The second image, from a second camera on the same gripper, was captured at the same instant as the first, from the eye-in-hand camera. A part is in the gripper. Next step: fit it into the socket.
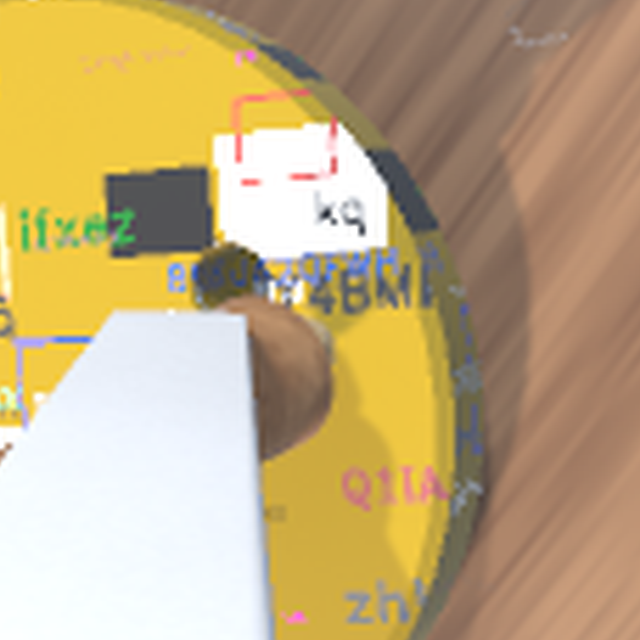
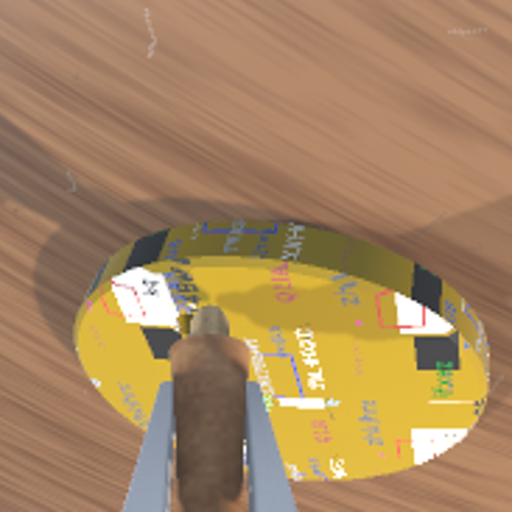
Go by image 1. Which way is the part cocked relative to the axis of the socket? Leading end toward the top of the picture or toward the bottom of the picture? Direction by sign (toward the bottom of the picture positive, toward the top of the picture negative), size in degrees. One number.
-11
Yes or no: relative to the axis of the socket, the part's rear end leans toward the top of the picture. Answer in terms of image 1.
No
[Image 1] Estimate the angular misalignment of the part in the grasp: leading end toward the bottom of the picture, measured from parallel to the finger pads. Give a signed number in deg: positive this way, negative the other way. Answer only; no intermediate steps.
0
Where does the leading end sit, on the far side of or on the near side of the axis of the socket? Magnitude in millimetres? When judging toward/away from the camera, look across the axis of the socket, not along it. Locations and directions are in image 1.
8 mm to the near side
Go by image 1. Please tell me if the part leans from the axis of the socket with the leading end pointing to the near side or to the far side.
Near side
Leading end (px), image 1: [313, 342]
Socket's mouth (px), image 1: [229, 284]
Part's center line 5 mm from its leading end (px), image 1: [284, 360]
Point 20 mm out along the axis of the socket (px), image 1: [122, 297]
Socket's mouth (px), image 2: [193, 327]
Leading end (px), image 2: [209, 310]
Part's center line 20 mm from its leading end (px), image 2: [209, 411]
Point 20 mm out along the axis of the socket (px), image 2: [164, 414]
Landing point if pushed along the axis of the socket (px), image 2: [213, 300]
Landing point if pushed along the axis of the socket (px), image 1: [324, 340]
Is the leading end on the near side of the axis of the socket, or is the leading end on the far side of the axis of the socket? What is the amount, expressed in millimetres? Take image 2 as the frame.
10 mm to the near side
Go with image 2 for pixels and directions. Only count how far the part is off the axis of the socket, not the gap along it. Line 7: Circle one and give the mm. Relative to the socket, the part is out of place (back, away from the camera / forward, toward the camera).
Forward, toward the camera, 10 mm
